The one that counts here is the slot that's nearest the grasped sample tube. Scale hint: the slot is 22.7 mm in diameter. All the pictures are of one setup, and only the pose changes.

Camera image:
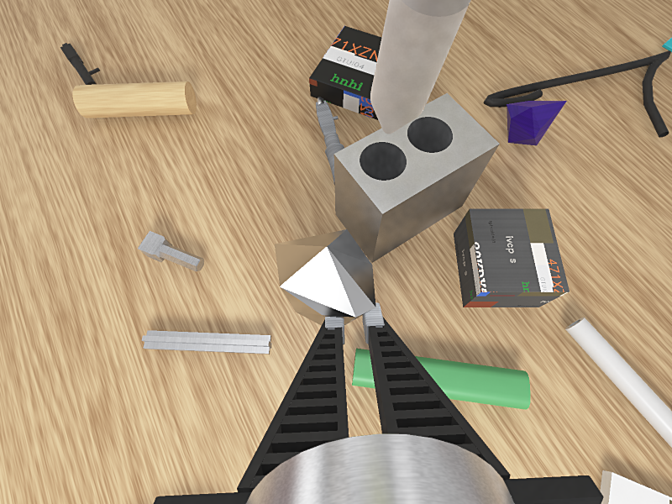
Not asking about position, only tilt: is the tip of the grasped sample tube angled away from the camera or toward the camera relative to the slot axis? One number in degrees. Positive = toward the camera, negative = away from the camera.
-6.6
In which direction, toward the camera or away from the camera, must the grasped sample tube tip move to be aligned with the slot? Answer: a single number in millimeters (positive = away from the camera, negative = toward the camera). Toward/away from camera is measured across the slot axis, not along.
0
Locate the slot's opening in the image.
[383, 160]
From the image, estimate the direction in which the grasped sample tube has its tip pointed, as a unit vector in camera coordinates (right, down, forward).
[-0.06, 0.26, 0.96]

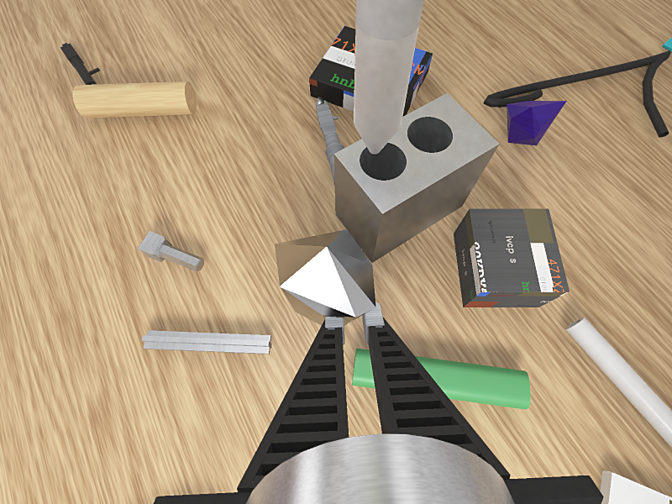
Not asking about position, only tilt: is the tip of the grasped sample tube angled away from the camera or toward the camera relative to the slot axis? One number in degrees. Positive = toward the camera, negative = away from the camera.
2.3
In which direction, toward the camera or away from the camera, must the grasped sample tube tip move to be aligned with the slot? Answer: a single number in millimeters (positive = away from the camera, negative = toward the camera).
-5
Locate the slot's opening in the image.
[383, 160]
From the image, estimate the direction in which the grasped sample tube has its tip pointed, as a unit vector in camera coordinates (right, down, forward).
[0.02, 0.43, 0.90]

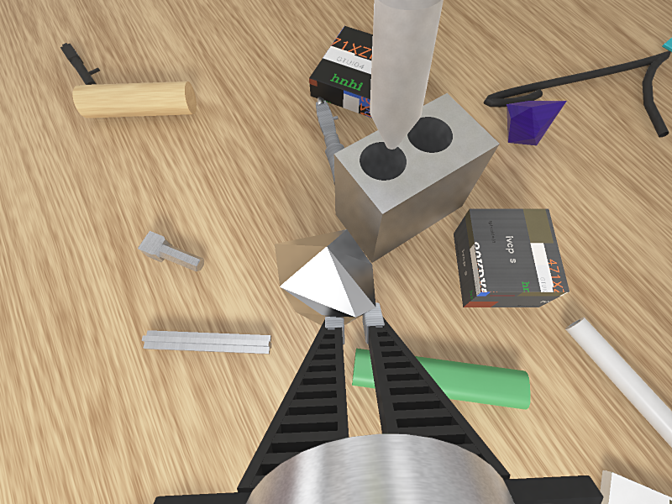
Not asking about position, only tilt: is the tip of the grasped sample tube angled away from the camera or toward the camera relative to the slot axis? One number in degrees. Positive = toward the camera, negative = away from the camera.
5.4
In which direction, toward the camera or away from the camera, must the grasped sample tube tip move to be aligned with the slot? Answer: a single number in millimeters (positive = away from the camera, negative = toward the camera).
-1
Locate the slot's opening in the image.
[383, 160]
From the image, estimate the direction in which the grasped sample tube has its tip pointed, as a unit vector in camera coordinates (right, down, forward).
[0.04, 0.48, 0.88]

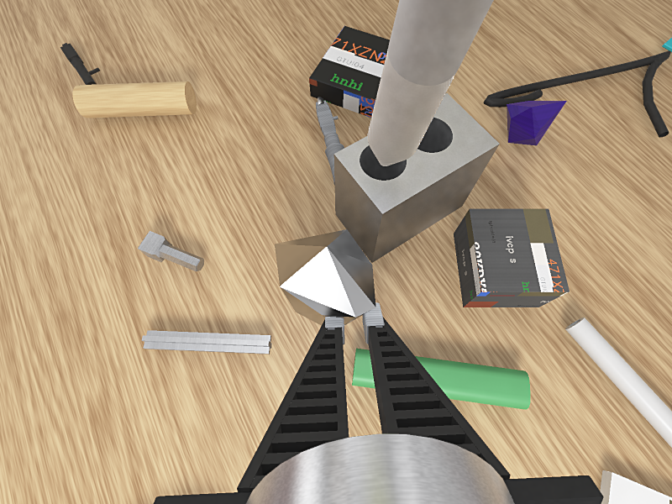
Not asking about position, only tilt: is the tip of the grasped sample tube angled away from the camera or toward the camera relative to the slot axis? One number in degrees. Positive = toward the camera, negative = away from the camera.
-8.1
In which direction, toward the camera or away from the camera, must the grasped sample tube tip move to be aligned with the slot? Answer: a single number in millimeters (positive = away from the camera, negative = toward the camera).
7
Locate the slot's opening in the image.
[383, 160]
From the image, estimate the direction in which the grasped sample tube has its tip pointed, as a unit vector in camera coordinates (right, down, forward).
[-0.06, 0.24, 0.97]

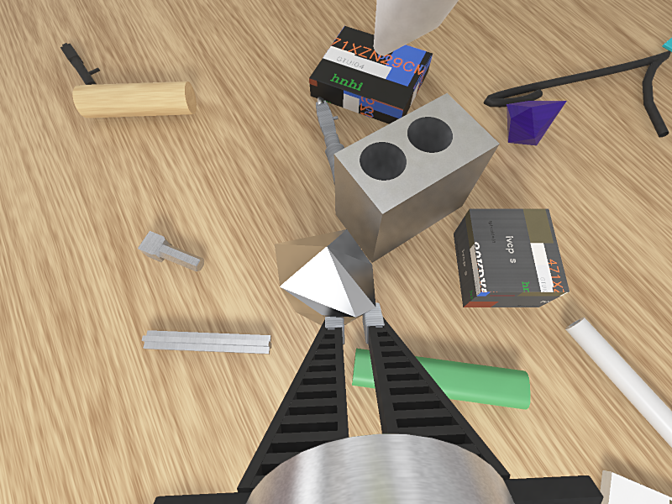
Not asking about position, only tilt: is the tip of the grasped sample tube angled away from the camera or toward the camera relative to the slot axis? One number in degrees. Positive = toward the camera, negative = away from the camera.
-5.2
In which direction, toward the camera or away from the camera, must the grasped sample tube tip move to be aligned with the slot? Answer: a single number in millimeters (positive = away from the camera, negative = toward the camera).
4
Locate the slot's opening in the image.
[383, 160]
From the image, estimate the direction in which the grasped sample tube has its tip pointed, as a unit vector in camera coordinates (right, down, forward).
[-0.35, 0.23, 0.91]

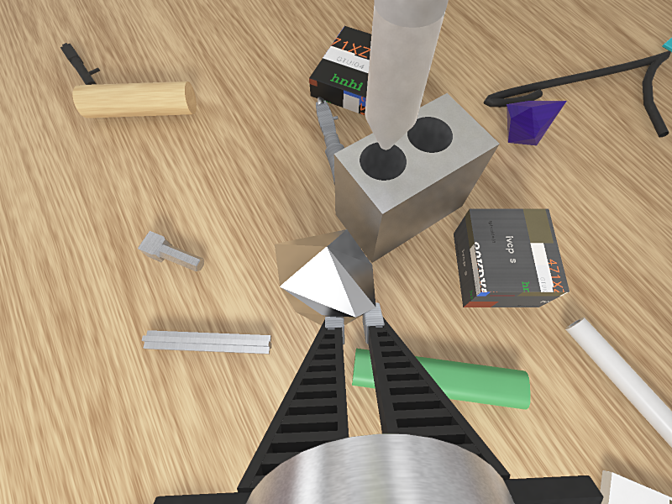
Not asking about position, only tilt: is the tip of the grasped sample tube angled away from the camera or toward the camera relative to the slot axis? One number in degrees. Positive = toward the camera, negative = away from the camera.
0.0
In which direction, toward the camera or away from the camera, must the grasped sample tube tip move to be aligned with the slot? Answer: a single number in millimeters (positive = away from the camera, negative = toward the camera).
0
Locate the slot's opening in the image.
[383, 160]
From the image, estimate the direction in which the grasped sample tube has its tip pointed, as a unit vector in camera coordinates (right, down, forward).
[0.00, 0.39, 0.92]
